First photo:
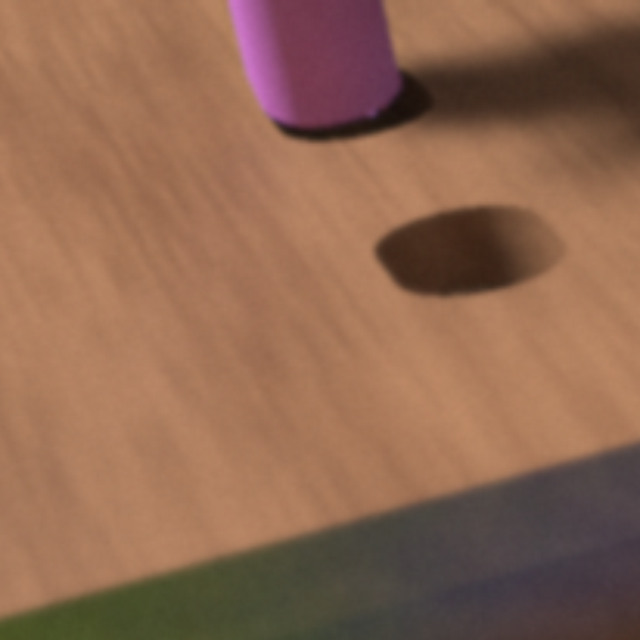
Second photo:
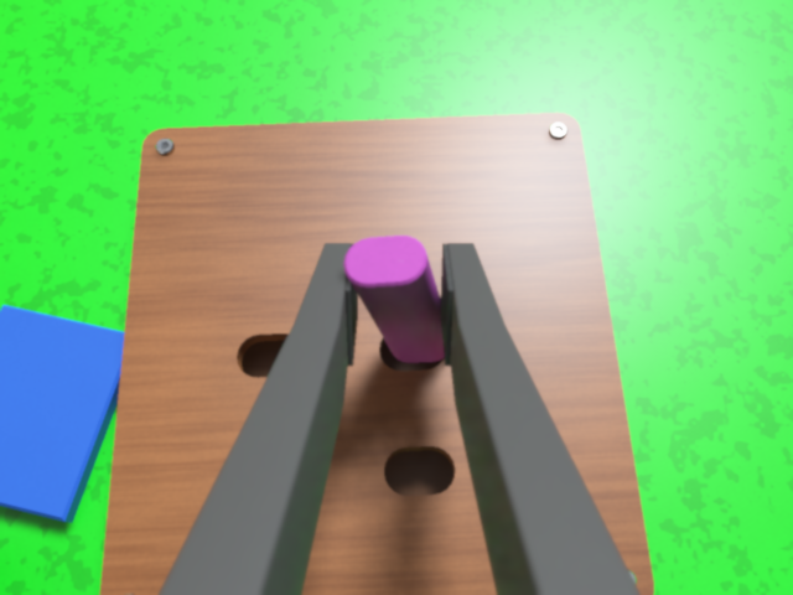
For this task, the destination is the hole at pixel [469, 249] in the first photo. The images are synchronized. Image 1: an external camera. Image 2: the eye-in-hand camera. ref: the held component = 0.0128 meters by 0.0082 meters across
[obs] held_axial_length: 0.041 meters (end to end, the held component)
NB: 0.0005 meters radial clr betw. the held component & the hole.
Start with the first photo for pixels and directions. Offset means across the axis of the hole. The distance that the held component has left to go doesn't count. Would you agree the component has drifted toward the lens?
No
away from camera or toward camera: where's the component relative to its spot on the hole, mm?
away from camera, 30.3 mm
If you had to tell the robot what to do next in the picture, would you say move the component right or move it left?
I'd say move it right.
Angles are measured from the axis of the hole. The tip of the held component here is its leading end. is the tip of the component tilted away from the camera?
yes
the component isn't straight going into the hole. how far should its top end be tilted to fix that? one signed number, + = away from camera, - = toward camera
+10°
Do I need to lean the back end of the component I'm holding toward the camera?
No.
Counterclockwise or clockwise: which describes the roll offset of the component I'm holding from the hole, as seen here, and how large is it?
Clockwise, 3°.
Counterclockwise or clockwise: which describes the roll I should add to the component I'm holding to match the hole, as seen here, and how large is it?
Counterclockwise, 3°.
